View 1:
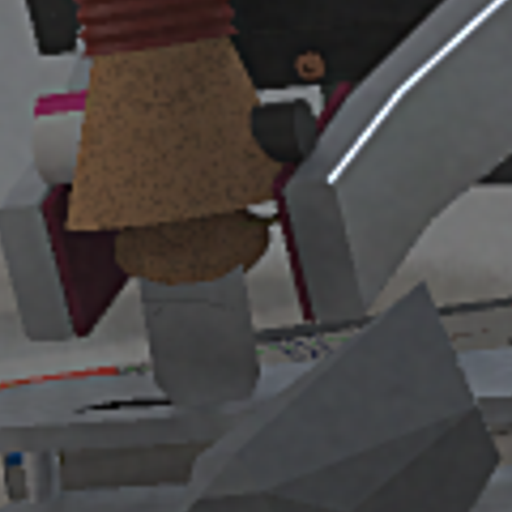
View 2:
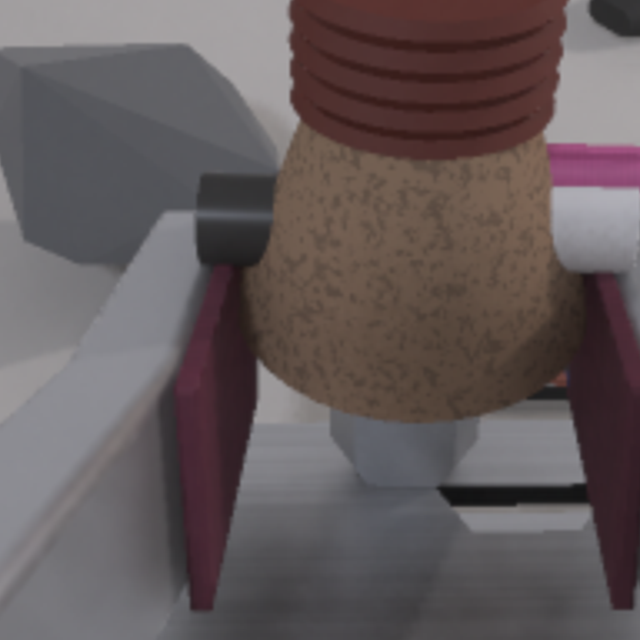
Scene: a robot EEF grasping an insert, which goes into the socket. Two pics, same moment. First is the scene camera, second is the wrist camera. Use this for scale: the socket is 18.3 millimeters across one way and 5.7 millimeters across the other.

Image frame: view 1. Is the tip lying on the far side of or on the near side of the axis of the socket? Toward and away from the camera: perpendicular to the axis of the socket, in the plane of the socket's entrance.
Near side

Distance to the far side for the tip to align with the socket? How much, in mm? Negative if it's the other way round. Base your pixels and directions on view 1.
8.4

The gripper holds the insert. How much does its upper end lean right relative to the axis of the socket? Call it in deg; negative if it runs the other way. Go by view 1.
-2.0

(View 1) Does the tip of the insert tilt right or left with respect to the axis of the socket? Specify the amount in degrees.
2.0° right

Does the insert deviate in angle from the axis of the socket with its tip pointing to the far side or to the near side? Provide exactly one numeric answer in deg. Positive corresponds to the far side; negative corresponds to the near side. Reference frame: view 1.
-0.9

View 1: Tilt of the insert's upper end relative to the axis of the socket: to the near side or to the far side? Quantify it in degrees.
0.9° to the far side
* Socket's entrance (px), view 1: [142, 403]
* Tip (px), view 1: [217, 401]
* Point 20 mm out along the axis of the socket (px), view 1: [123, 254]
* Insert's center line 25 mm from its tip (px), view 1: [186, 213]
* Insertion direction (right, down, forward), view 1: [0.12, 0.99, 0.00]
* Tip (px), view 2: [402, 475]
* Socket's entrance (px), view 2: [524, 507]
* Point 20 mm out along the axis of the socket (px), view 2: [536, 370]
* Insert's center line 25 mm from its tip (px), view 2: [412, 299]
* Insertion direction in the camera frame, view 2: [-0.01, 0.78, 0.63]
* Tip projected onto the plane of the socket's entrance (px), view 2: [402, 477]
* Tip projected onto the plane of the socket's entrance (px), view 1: [217, 403]

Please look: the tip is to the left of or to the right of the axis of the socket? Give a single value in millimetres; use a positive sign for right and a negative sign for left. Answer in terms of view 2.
-12.6
